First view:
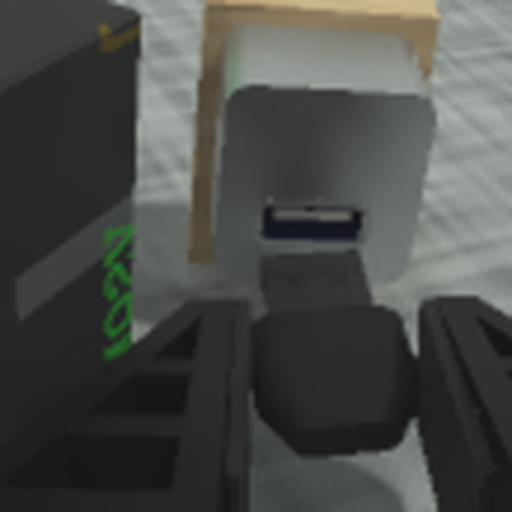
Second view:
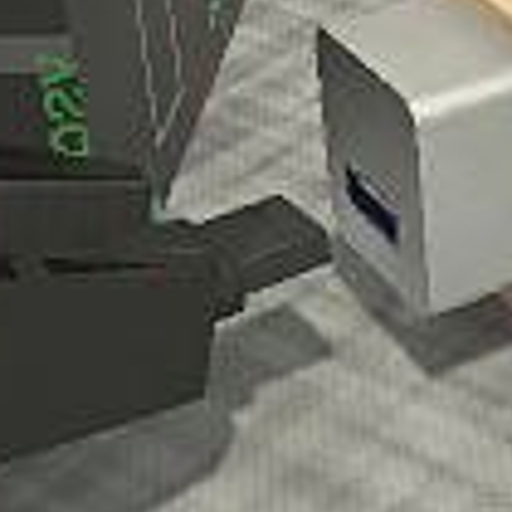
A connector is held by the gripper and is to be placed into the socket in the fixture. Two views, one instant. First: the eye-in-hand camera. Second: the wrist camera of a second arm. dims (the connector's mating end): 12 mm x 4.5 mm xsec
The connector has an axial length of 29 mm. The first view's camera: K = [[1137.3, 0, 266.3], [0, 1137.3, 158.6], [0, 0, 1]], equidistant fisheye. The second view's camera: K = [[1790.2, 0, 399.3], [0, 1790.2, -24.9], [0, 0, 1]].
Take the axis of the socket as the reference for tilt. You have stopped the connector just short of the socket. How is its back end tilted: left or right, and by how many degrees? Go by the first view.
Right, 3°
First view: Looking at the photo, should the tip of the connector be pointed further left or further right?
It should be pointed further right.
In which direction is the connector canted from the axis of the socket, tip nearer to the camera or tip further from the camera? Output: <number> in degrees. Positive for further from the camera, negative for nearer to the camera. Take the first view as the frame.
-1
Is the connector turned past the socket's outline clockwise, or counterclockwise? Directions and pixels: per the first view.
counterclockwise
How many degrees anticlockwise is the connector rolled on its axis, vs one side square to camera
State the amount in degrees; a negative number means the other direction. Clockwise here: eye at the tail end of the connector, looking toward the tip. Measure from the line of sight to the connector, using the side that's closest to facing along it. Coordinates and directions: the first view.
-11
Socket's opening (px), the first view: x=312, y=224
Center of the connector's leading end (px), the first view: x=309, y=266
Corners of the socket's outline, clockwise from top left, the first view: x=264, y=205, x=363, y=209, x=358, y=242, x=260, y=238
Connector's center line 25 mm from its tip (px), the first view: x=342, y=410
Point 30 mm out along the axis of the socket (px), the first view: x=334, y=386
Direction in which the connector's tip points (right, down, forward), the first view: [-0.11, -0.53, 0.84]
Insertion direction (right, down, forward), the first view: [-0.05, -0.53, 0.85]
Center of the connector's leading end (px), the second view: x=305, y=226
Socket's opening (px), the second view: x=371, y=205
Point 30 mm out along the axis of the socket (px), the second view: x=131, y=287
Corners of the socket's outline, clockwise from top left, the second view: x=346, y=163, x=395, y=210, x=398, y=248, x=349, y=200
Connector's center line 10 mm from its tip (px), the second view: x=228, y=256
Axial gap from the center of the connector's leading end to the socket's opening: 8.2 mm
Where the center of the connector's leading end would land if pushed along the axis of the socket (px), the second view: x=368, y=205
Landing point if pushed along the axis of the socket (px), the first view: x=304, y=226
